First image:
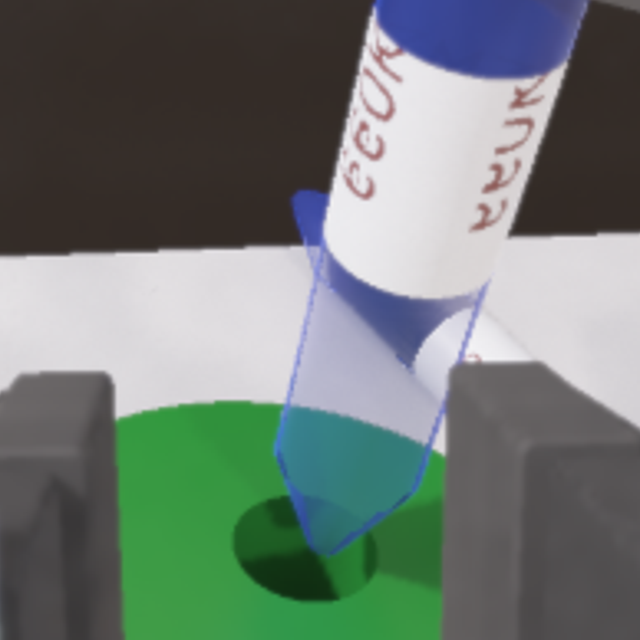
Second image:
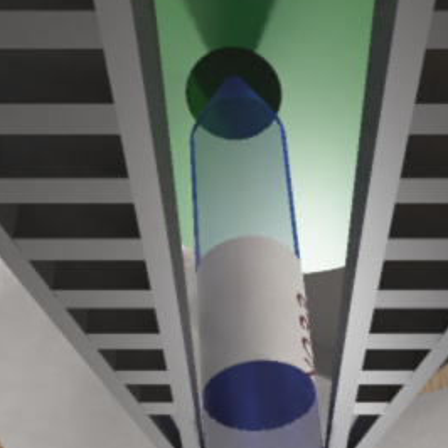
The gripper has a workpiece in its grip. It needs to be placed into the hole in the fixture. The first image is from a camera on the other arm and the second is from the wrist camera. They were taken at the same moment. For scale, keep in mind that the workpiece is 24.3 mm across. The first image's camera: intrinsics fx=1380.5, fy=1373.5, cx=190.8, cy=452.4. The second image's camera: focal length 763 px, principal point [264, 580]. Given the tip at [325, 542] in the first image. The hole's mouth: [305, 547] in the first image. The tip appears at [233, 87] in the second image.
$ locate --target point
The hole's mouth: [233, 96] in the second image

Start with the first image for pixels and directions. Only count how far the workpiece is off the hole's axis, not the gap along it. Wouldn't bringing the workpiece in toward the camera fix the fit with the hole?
Yes
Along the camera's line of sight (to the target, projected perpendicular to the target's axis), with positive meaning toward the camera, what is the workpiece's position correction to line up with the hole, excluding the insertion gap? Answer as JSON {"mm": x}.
{"mm": 1.0}
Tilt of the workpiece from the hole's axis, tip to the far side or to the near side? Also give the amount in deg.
4 deg to the far side
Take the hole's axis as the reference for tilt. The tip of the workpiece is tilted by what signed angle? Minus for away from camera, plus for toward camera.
-4°
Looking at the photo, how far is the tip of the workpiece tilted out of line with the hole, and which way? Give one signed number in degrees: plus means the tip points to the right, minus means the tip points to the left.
-2°
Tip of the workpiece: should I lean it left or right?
Right.
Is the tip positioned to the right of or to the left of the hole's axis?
Right
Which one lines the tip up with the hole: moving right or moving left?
Left
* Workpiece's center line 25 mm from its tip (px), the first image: [353, 444]
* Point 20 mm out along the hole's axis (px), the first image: [323, 464]
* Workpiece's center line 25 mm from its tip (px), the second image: [238, 153]
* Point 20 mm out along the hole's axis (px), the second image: [232, 148]
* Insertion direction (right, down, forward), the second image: [0.00, -0.92, 0.39]
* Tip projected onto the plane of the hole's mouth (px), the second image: [233, 83]
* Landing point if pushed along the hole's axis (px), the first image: [323, 547]
